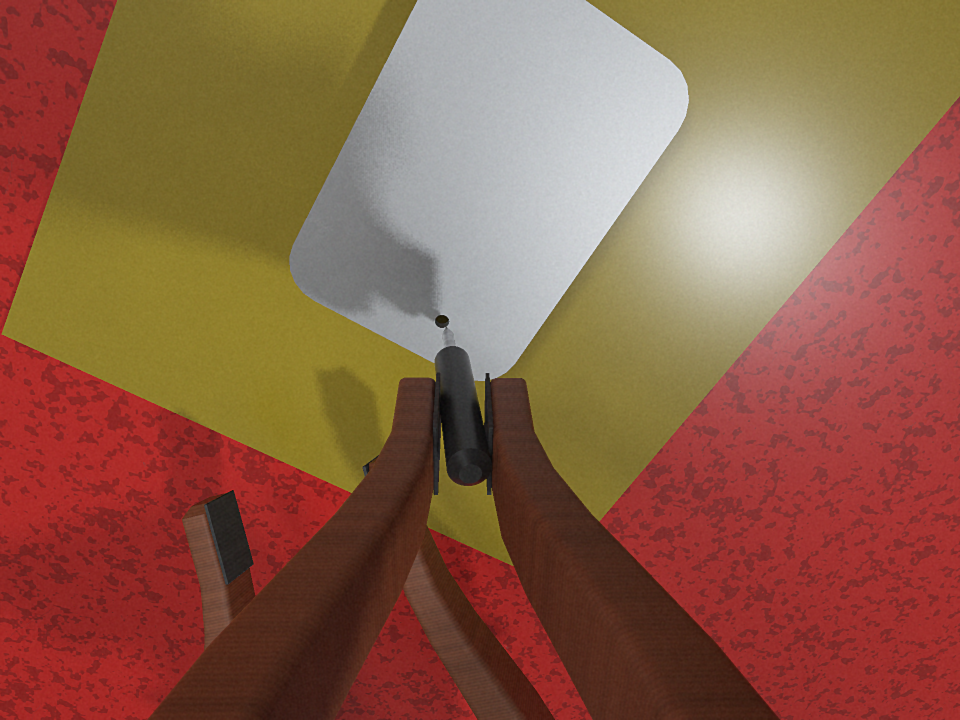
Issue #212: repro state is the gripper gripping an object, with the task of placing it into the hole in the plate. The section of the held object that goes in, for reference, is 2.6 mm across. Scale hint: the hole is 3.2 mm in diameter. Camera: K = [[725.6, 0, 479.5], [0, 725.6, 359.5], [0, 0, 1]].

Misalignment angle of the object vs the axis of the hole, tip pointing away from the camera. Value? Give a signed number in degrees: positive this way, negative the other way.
0
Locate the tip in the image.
x=446, y=327
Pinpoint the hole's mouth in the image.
x=442, y=321
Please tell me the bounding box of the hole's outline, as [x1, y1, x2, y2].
[434, 314, 449, 327]
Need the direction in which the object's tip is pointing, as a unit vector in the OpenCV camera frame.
[-0.11, -0.45, 0.89]
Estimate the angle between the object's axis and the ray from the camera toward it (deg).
24°
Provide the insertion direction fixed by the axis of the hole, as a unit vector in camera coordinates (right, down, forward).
[-0.02, -0.45, 0.89]
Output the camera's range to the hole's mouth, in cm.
16.2 cm
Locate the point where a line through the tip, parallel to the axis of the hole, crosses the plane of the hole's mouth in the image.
x=446, y=322
